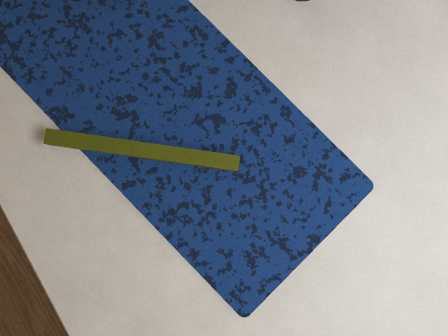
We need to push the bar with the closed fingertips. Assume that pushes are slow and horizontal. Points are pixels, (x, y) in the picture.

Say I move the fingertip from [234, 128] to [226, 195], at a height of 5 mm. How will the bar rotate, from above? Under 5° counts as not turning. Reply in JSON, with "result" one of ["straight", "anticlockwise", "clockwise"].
{"result": "clockwise"}
